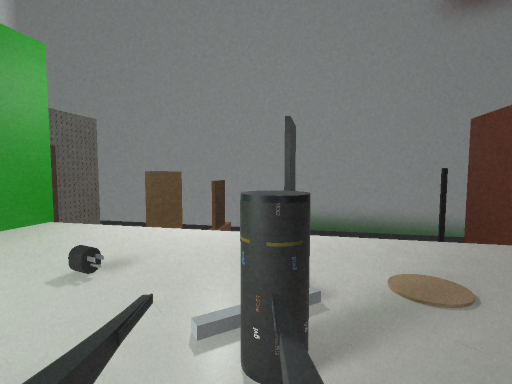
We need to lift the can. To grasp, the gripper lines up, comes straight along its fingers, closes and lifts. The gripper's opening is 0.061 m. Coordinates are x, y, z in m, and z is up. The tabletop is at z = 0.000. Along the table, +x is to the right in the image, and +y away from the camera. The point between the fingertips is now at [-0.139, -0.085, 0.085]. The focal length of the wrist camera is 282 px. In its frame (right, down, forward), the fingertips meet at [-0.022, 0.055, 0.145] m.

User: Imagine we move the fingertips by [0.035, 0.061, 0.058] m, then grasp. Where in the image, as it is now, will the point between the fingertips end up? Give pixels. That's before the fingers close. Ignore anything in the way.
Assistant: [274, 181]

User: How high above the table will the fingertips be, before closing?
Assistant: 0.143 m

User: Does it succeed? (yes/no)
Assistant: no
